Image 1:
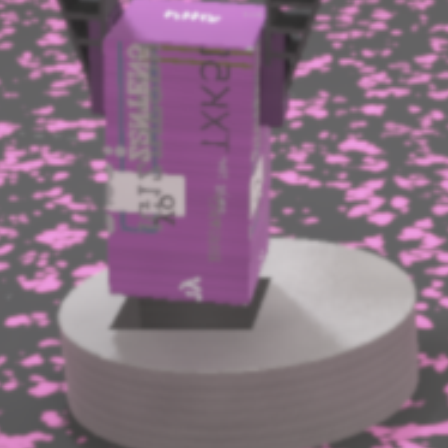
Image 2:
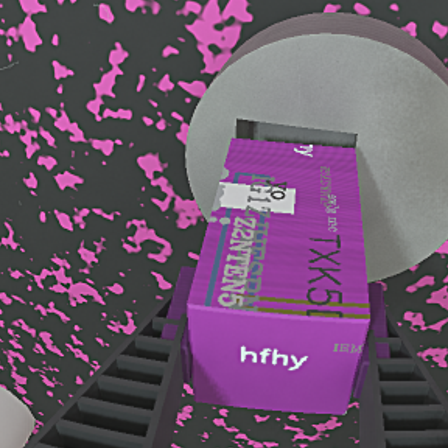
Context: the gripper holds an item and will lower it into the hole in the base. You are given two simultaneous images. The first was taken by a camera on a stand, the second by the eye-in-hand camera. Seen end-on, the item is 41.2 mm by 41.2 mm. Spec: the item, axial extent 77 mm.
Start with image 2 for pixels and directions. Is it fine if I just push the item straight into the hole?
Not yet. Swing the item's tail end 5 deg left, pivoting on its leading end. Then push it straight in.
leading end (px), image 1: (191, 272)
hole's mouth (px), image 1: (192, 302)
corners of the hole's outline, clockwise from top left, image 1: (136, 277), (272, 276), (252, 329), (107, 330)
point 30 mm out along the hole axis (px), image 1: (184, 207)
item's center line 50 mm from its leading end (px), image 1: (191, 112)
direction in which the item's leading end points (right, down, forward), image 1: [-0.04, 0.89, 0.46]
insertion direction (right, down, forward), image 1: [0.04, 0.91, 0.41]
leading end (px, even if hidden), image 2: (289, 192)
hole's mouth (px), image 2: (291, 178)
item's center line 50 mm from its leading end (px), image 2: (280, 294)
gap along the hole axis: 10 mm
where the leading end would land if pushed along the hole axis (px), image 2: (292, 178)
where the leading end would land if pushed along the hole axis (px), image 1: (193, 302)
